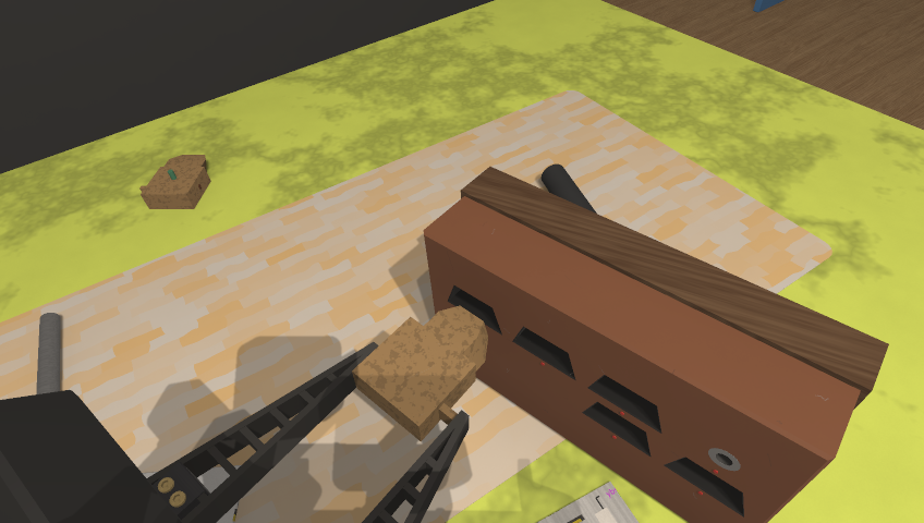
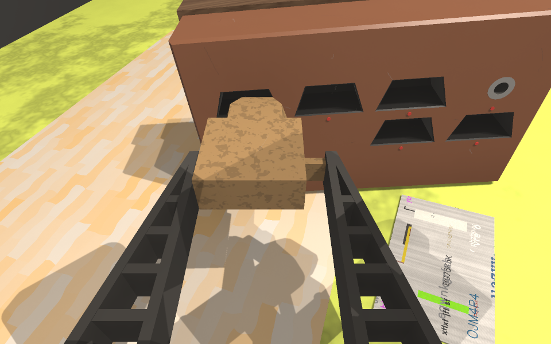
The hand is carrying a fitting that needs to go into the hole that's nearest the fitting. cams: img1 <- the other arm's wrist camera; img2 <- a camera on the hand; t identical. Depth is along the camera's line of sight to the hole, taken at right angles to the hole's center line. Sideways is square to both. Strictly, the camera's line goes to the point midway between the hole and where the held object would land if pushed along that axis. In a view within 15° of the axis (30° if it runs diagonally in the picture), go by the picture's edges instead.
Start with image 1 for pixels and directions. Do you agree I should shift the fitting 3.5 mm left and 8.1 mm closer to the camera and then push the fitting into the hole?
Not yet. That move goes the wrong way. Twist the fitting 4° counterclockwise, as seen from its back end. Shift the fitting 3.5 mm left and 8.1 mm farther from the camera. Then guide it straight in.
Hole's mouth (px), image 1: (473,307)
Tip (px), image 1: (471,319)
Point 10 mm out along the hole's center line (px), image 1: (461,319)
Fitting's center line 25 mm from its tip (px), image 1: (438,353)
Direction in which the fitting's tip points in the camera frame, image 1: [0.63, -0.58, 0.51]
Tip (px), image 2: (257,105)
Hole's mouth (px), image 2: (246,105)
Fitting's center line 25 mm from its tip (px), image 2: (255,137)
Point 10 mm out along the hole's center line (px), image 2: (245,116)
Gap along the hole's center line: 9.8 mm
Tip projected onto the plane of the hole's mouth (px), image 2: (258,95)
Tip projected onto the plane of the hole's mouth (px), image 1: (483,306)
